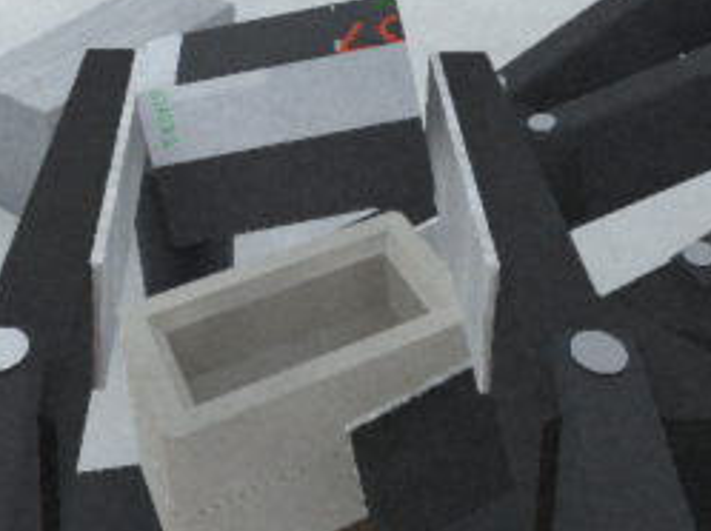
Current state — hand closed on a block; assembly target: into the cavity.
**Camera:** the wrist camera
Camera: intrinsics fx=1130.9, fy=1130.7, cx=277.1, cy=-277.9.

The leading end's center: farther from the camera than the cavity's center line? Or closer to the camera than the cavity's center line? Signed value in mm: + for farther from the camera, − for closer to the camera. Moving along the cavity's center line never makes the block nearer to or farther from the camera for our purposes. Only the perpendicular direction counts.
-6.9
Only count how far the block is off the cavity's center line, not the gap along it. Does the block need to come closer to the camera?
No.
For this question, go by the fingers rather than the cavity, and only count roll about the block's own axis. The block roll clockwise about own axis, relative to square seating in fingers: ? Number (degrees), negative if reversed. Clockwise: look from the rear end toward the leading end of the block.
0
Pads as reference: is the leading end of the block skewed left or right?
right
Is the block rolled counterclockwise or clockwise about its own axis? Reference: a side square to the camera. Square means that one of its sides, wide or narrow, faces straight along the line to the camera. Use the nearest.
clockwise
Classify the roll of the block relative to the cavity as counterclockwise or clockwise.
clockwise
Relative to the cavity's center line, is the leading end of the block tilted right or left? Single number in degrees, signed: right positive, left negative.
+6
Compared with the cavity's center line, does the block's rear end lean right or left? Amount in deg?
left, 6°
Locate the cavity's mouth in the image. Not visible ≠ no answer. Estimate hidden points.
(295, 311)
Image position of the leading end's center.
(304, 192)
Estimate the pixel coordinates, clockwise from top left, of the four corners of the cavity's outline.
(162, 321), (382, 240), (430, 300), (194, 393)
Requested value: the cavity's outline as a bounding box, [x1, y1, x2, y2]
[162, 240, 430, 393]
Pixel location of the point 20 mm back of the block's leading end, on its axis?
(272, 52)
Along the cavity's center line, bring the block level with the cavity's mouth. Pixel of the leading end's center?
(319, 346)
